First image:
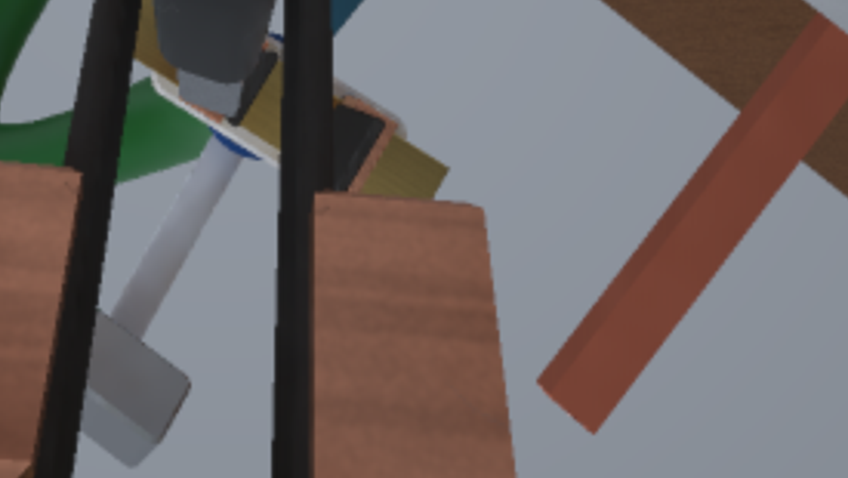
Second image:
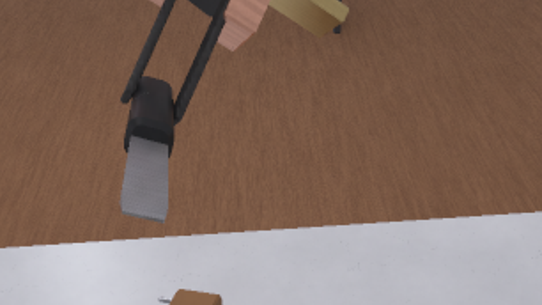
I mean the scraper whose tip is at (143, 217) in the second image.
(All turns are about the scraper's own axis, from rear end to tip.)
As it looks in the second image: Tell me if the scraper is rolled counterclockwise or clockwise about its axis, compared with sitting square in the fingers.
Counterclockwise
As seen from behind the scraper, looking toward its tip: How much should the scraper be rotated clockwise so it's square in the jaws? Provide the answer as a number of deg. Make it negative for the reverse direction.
-14
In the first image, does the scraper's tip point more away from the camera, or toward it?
Away
